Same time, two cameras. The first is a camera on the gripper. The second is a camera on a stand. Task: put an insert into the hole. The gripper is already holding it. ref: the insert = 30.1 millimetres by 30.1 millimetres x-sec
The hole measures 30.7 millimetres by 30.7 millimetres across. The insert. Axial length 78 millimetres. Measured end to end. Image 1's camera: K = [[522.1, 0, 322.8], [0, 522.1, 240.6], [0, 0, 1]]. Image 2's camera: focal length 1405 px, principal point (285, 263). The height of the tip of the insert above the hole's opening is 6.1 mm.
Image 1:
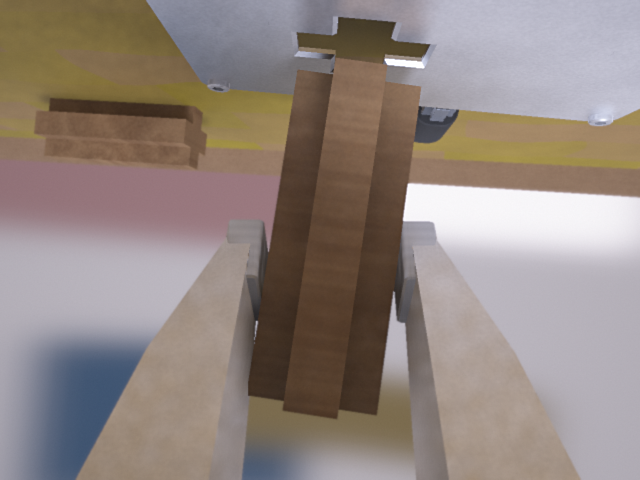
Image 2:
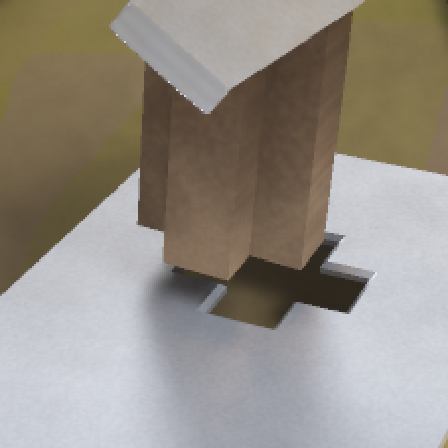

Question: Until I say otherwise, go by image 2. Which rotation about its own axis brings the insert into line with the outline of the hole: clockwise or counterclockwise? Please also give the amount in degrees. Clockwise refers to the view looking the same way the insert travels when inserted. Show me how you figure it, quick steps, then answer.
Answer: Across its leading end, its midline runs from (152, 211) to (313, 254)
Matched to the hole, that would run from (152, 210) to (312, 255)
So it's rolled about 1° counterclockwise
=> 1° clockwise
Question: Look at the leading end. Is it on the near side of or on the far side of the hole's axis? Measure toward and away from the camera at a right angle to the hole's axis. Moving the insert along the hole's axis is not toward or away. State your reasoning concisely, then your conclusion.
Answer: Image 2: leading end at (231, 232), hole at (274, 271)
Image 1: leading end at (357, 87), hole at (361, 50)
Let g be the gap along the axis, d the offset away from image 2's camera, and s the offset to the right in image 2
s ≈ -7.4 mm
In image 2 it looks 6.7 mm out along the axis: 0.85 g + 0.53 d + 0.01 s = 6.7
In image 1 it looks -0.1 mm across the axis (right is positive): -0.93 d - 0.36 s = -0.1
Solving: g = 6.1 mm, d = 3.0 mm
=> Far side
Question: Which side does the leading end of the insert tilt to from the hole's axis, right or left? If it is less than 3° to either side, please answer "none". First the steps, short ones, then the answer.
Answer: Leading end at (231, 232)
20 mm back along its center line: (240, 126)
If it were straight, that would be at (230, 127)
The difference has a component of 9.6 px right
At about 6.08 px/mm, that's 9.6 / 6.08 = 1.6 mm
Its back end leans asin(1.6 / 20) = 5° that way, so its leading end points left
=> Left
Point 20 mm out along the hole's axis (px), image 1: (354, 134)
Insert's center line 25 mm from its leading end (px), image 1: (343, 184)
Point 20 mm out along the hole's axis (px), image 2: (275, 169)
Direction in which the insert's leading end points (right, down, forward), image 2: [-0.09, 0.86, 0.50]
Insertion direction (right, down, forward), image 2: [-0.02, 0.85, 0.53]
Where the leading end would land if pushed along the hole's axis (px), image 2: (231, 262)
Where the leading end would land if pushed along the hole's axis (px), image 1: (360, 63)
